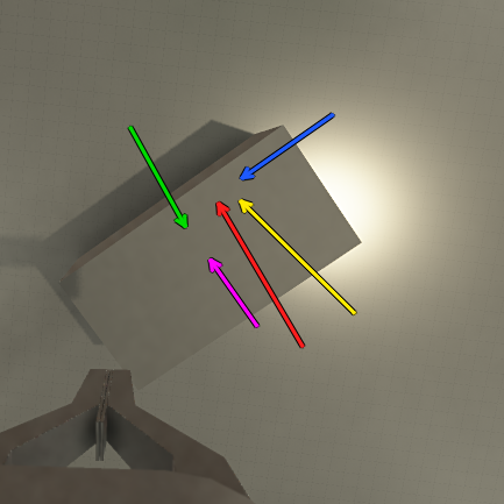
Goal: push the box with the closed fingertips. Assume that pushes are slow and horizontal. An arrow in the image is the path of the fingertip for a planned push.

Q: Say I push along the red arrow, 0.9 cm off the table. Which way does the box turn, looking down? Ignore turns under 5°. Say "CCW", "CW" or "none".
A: CCW
